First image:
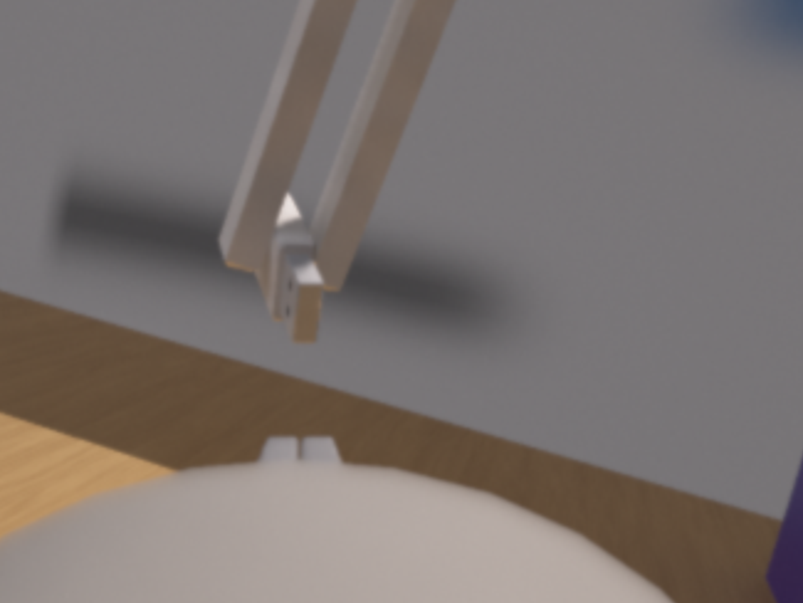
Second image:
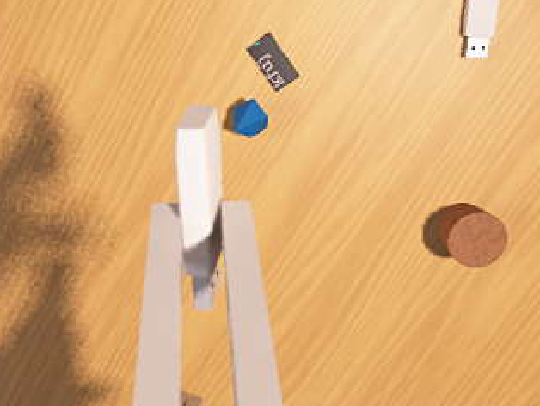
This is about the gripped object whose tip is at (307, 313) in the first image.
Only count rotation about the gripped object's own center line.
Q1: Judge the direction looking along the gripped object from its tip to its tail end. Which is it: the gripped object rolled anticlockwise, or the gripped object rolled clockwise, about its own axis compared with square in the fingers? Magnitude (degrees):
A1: 14° anticlockwise

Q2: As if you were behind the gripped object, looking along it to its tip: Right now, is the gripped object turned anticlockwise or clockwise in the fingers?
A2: Clockwise

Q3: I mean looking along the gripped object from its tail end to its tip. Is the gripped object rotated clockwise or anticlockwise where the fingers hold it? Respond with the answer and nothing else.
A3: Clockwise
